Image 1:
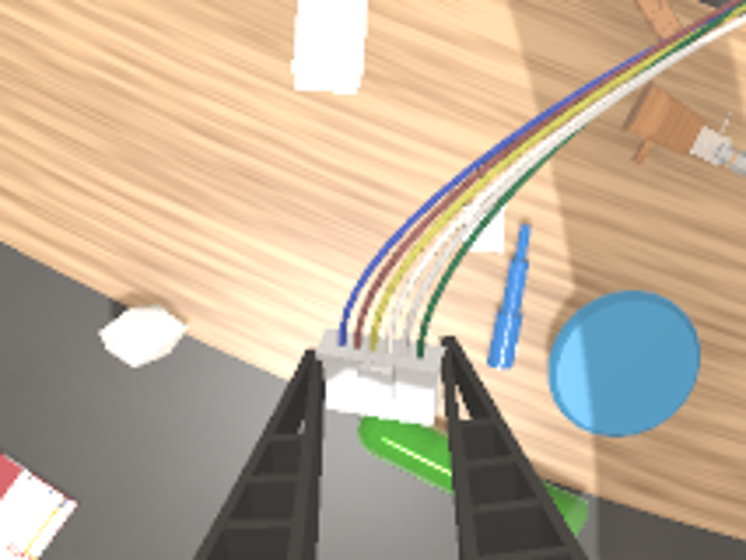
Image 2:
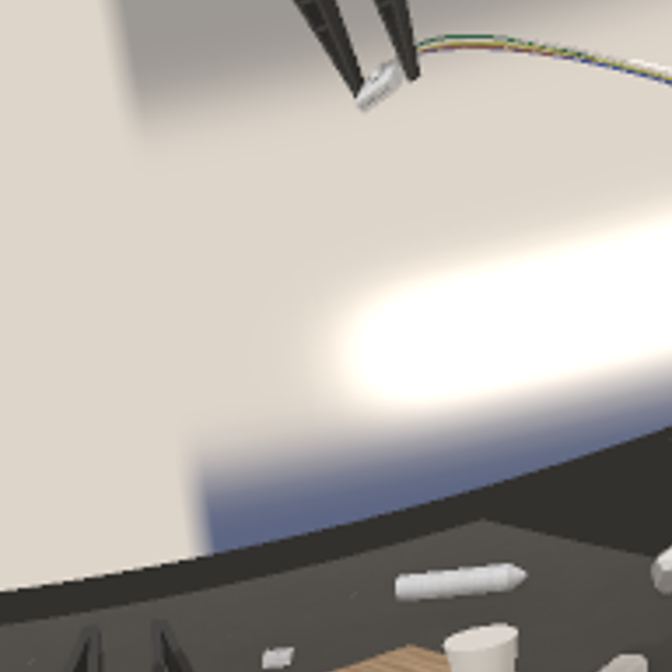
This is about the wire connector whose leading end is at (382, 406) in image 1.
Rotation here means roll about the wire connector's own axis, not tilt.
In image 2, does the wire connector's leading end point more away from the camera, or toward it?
Toward
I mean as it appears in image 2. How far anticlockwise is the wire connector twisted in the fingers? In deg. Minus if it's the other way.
16
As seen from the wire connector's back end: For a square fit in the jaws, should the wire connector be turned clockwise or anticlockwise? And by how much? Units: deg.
16 deg anticlockwise
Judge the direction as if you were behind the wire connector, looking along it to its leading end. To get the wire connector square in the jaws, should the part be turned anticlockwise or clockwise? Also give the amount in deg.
16 deg anticlockwise
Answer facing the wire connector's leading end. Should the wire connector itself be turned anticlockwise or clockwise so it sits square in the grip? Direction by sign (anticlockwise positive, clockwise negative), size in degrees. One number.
-16
